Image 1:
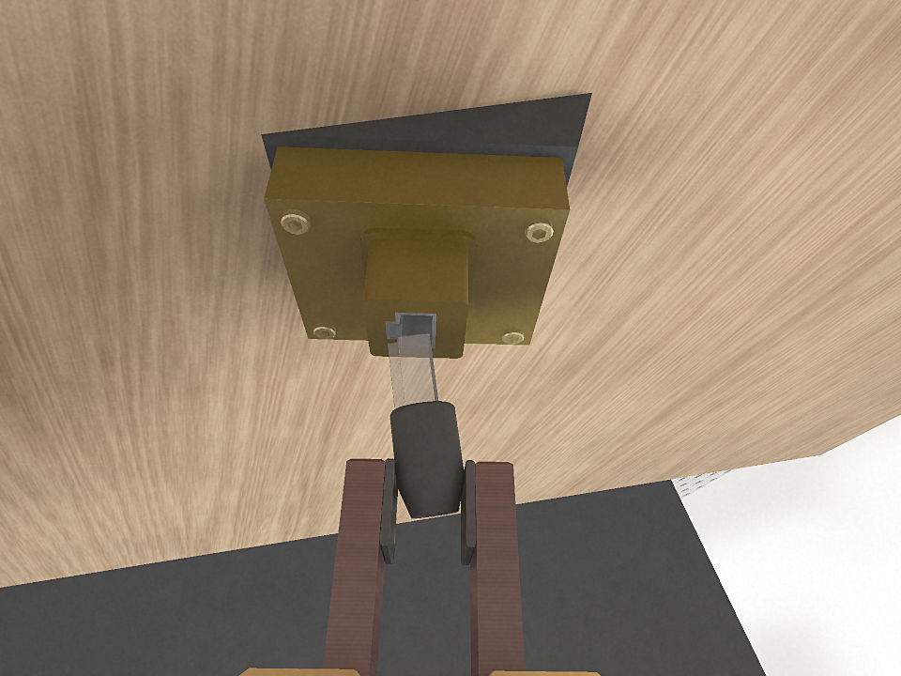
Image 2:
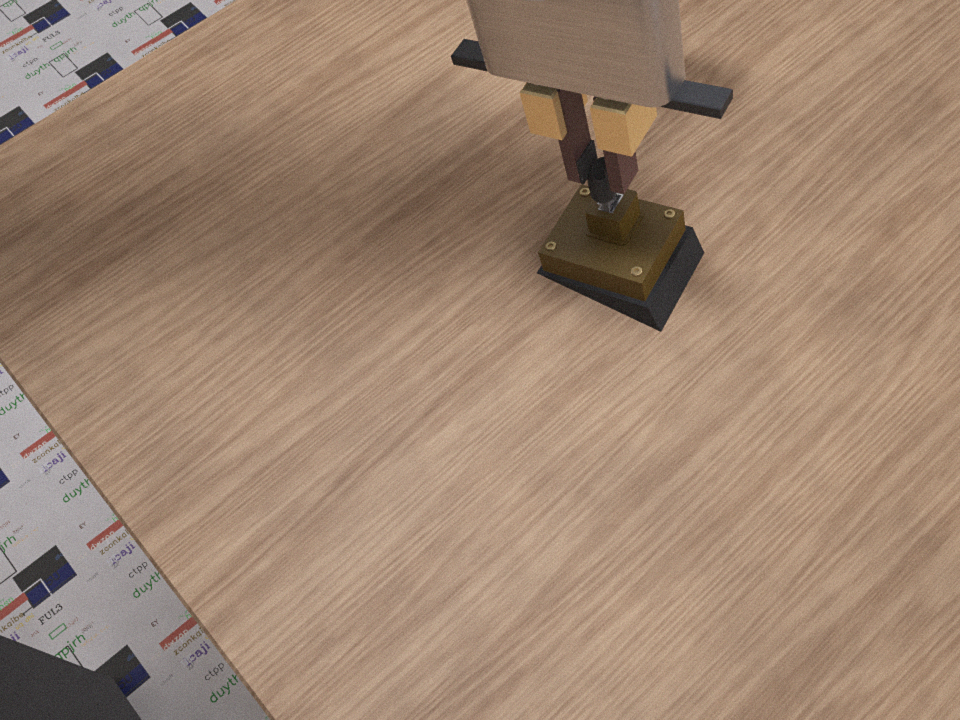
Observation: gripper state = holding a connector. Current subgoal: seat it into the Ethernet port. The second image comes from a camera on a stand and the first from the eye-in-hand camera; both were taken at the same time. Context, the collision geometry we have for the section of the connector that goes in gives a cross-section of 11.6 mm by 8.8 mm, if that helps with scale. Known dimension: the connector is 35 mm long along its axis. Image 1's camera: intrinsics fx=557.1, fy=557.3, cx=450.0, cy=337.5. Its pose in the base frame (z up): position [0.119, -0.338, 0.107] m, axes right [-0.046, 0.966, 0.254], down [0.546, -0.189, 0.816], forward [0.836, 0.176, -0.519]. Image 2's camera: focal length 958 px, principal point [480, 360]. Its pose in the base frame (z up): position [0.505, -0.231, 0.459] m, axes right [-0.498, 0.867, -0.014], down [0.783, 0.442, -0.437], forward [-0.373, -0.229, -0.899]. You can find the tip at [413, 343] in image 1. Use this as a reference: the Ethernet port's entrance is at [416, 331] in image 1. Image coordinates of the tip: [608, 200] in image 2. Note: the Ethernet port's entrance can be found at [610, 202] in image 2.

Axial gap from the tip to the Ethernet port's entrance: 2.3 mm

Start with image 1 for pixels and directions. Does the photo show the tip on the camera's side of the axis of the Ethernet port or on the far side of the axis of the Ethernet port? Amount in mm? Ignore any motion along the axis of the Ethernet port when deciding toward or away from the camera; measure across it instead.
Far side, 1.5 mm
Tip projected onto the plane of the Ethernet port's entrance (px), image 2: [608, 203]
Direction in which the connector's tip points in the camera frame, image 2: [0.21, 0.30, 0.93]
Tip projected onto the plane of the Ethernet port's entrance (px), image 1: [414, 334]

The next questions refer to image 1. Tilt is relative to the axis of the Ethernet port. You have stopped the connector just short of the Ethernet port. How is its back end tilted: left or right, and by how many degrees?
Right, 9°

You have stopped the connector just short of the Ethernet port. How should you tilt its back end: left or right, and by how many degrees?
Left, 9°
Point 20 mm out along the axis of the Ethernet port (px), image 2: [605, 175]
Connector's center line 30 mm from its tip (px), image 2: [602, 173]

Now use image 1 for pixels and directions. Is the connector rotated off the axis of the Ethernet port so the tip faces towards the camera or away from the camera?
Towards
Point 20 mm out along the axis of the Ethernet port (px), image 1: [411, 416]
